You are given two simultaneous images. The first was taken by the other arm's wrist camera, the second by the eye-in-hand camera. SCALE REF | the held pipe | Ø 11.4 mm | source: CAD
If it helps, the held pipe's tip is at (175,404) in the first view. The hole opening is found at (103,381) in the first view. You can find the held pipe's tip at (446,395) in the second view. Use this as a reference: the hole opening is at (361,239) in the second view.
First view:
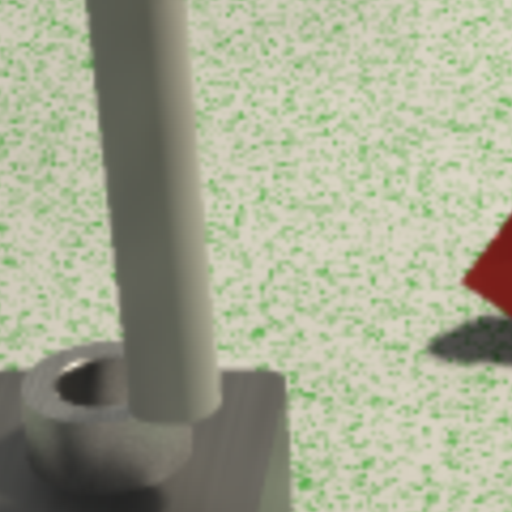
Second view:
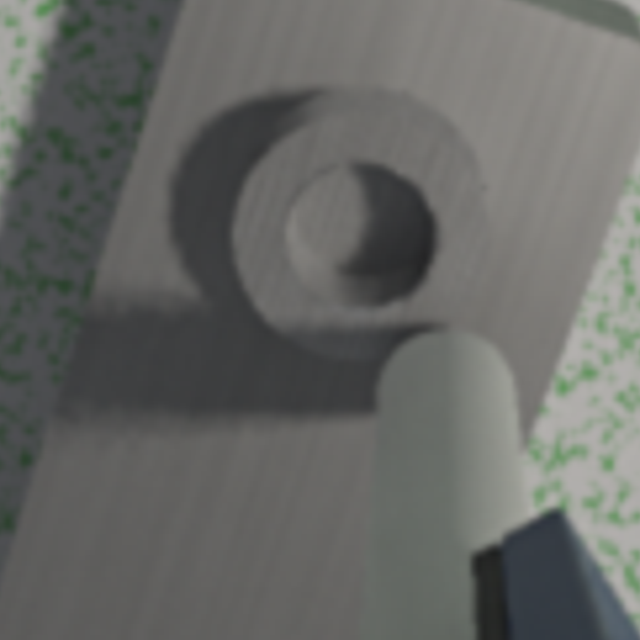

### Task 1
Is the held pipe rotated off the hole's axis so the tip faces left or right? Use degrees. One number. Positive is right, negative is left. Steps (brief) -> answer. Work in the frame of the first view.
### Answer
Tip at (175,404)
30 mm back along its center line: (152,176)
If it were straight, that would be at (156,181)
The difference has a component of 3.2 px left
At about 8.53 px/mm, that's 3.2 / 8.53 = 0.4 mm
Its rear end leans asin(0.4 / 30) = 1° that way, so its tip points right
Final answer: 1
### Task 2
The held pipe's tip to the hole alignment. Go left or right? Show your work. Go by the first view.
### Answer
Tip at (175,404), hole at (103,381)
Gap along the axis ≈ 2.4 mm
Pushed straight in, it lands at (176,421)
Its miss has a component of 69.1 px right
Scale that way ≈ 7.95 px/mm
Offset = 69.1 / 7.95 = 8.7 mm
Final answer: left
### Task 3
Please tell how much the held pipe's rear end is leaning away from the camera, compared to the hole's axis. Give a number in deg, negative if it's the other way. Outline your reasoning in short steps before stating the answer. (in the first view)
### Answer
Tip at (175,404)
30 mm back along its center line: (152,176)
If it were straight, that would be at (156,181)
The difference has a component of 6.1 px away from the camera
At about 3.66 px/mm, that's 6.1 / 3.66 = 1.7 mm
Its rear end leans asin(1.7 / 30) = 3° that way, so its tip points toward the camera
Final answer: 3
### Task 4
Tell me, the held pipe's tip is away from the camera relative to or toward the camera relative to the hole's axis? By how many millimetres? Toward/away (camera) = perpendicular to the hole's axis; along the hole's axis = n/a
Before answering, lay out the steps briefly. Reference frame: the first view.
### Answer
The first view: tip at (175,404), hole at (103,381)
The second view: tip at (446,395), hole at (361,239)
Let g be the gap along the axis, d the offset away from the first view's camera, and s the offset to the right in the first view
s ≈ 8.7 mm
In the first view it looks -3.7 mm out along the axis: 0.87 g + 0.49 d - 0.01 s = -3.7
In the second view it looks 12.4 mm out along the axis: 0.27 g - 0.96 d + 0.04 s = 12.4
Solving: g = 2.5 mm, d = -11.8 mm
Final answer: toward, 11.8 mm
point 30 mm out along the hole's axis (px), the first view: (82,165)
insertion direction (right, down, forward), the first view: [0.09, 0.82, 0.57]
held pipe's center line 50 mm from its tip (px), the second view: (451,617)
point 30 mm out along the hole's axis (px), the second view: (351,354)
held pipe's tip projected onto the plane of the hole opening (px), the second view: (446,385)
